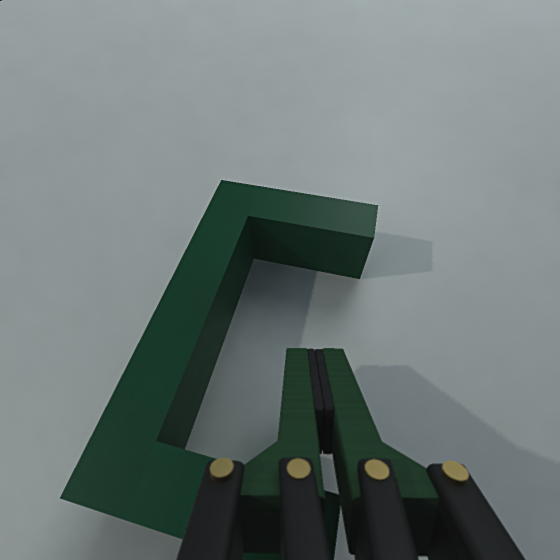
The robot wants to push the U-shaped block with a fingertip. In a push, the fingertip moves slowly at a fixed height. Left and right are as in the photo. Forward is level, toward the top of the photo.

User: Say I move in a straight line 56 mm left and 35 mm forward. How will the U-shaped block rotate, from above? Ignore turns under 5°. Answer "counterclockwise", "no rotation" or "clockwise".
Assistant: no rotation
